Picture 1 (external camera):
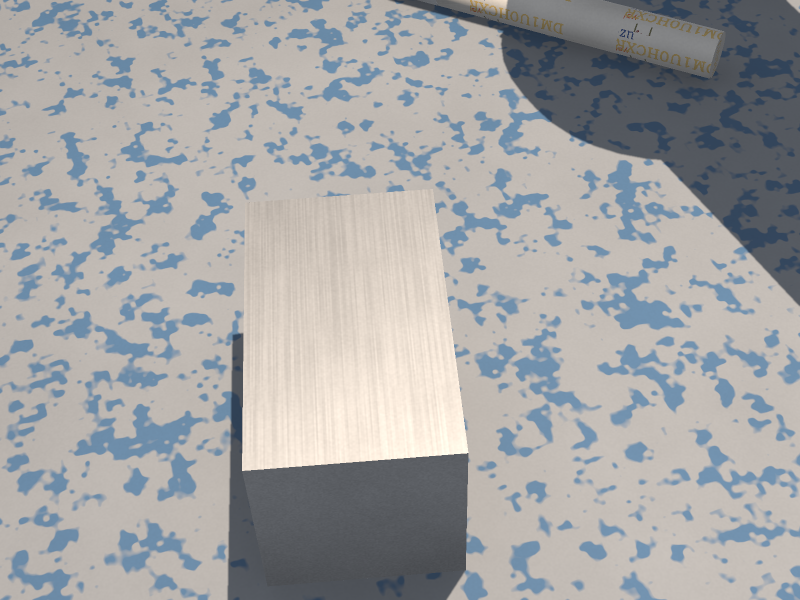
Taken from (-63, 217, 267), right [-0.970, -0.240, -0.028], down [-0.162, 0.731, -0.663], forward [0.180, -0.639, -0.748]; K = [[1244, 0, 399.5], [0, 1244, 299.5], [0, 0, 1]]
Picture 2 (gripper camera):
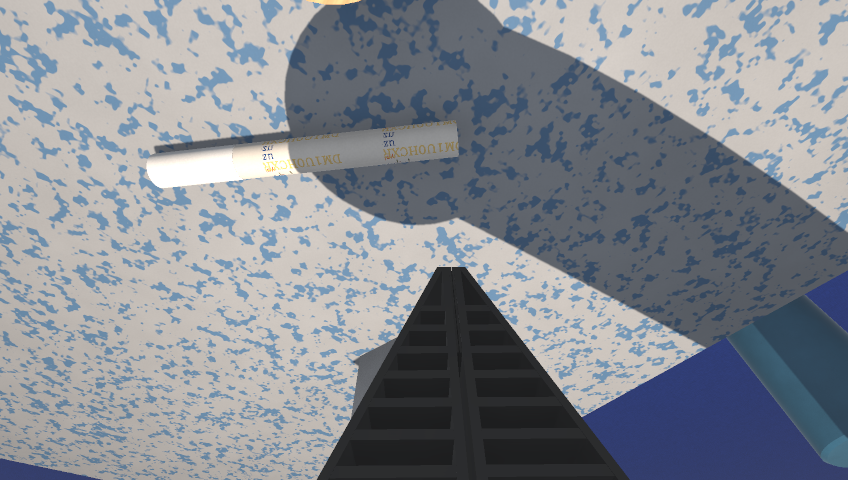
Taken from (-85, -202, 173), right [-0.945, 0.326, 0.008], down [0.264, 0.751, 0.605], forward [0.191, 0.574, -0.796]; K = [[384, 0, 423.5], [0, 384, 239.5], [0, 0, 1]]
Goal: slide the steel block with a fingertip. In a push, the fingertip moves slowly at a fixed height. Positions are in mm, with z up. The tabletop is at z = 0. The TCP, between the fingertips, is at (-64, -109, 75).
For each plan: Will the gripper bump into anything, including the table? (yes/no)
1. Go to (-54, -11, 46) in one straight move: no
